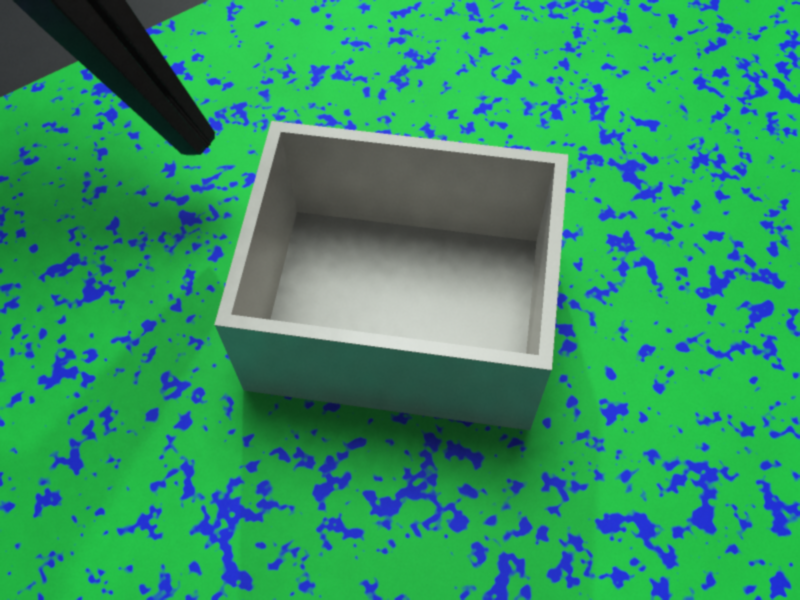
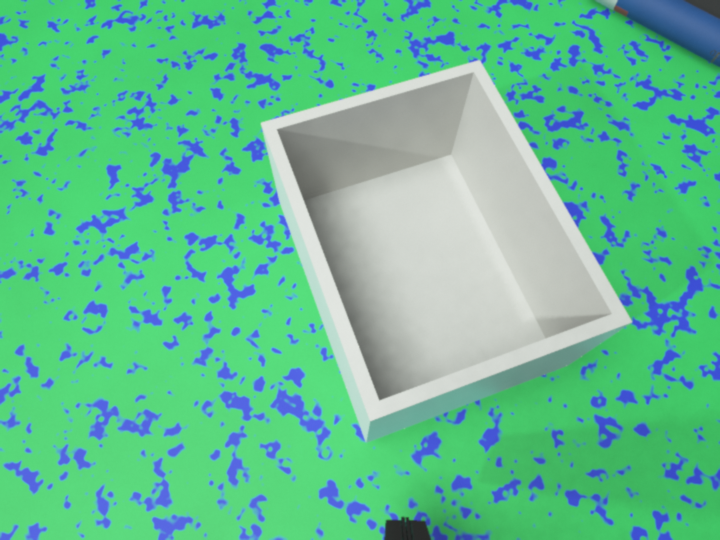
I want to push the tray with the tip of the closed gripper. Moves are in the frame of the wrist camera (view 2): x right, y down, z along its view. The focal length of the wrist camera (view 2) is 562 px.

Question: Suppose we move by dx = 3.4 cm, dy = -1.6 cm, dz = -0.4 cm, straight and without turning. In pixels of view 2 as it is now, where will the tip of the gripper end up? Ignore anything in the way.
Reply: (535, 481)

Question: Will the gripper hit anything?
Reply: No.
